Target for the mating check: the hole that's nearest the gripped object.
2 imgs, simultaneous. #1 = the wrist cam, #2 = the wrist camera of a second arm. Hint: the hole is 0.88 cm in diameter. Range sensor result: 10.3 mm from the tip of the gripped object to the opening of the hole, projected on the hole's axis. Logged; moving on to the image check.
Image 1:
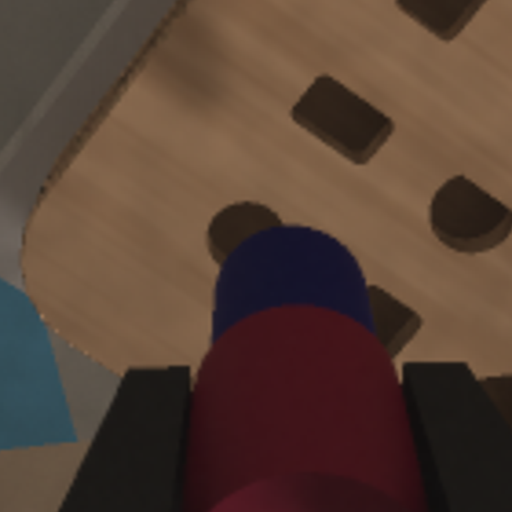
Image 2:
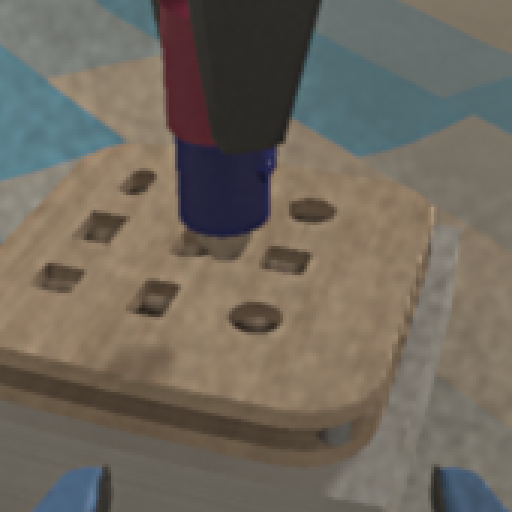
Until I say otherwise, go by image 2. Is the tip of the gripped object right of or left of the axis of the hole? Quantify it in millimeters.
Left, 4.8 mm
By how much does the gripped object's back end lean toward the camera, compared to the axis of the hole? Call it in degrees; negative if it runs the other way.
1
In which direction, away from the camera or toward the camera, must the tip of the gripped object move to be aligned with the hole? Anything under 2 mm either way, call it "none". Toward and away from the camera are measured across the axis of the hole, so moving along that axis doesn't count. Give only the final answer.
Toward
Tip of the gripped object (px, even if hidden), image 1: (288, 257)
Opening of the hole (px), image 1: (246, 238)
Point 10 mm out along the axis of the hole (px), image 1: (246, 288)
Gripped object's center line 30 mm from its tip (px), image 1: (300, 457)
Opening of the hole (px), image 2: (255, 318)
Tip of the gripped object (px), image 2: (225, 253)
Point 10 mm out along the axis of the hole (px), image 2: (256, 265)
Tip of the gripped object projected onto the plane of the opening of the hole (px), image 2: (225, 307)
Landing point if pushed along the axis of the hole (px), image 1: (285, 208)
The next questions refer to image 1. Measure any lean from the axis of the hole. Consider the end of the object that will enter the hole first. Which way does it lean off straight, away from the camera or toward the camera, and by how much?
Away from the camera, 2°
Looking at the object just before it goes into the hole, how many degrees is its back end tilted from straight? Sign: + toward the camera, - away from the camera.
+2°
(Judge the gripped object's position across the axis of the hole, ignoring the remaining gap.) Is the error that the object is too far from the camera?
No
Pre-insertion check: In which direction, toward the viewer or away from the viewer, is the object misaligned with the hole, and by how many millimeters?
Toward the viewer, 3.5 mm
